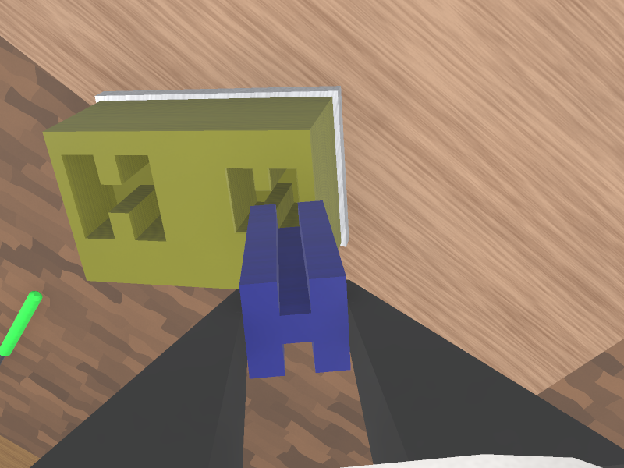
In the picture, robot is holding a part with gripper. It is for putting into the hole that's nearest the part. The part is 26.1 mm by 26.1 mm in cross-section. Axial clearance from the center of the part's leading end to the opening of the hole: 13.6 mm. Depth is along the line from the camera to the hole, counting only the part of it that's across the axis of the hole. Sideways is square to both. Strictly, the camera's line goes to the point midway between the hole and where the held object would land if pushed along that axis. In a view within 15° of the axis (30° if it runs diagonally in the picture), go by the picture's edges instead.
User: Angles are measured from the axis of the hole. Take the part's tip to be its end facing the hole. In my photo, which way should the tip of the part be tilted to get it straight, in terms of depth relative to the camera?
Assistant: Toward the camera
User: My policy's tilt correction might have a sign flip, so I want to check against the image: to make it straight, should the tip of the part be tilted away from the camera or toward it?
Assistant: The tip should be tilted toward the camera.
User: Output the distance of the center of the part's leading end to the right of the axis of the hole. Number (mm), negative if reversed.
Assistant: +14.8
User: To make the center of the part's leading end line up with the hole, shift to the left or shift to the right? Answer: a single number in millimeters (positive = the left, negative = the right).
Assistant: +14.8
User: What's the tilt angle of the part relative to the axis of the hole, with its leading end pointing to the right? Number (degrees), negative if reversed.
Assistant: -8
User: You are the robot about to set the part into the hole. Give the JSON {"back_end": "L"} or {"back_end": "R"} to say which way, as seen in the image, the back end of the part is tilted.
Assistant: {"back_end": "R"}
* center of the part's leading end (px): (289, 237)
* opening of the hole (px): (264, 202)
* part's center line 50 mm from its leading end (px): (293, 291)
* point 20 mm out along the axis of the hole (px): (248, 226)
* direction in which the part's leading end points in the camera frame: [-0.06, -0.31, 0.95]
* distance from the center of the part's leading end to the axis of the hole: 14.8 mm
